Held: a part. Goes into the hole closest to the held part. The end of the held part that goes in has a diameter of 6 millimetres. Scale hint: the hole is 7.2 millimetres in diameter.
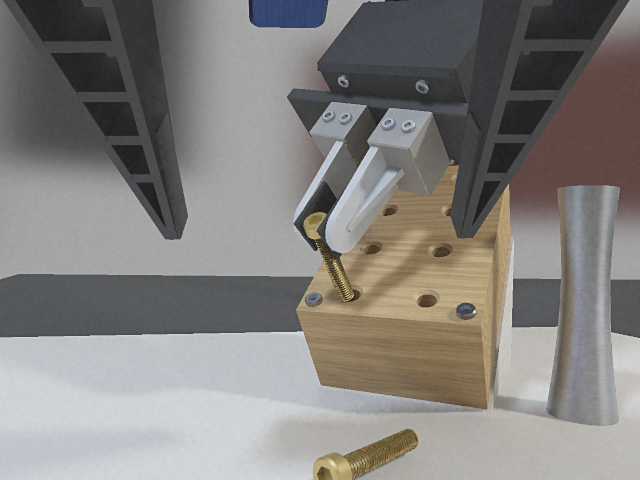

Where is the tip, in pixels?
[346, 296]

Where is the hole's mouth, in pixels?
[350, 293]

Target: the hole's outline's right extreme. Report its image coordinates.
[359, 290]

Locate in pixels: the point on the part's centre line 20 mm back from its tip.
[330, 257]

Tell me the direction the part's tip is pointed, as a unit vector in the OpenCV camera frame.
[0.31, 0.75, 0.59]

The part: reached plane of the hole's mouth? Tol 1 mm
yes

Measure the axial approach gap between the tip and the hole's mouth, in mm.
0.5 mm

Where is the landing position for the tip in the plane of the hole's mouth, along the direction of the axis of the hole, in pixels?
[346, 297]

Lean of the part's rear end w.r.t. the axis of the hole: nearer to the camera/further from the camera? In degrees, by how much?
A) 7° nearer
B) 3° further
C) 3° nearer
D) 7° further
C

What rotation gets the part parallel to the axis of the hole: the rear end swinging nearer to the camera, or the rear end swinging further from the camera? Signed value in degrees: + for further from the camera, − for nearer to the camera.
3

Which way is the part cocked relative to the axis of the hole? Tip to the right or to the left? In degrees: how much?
right, 6°

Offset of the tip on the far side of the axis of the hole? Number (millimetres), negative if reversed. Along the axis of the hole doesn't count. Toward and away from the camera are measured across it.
-1.8

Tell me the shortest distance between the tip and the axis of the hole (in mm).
2.5 mm
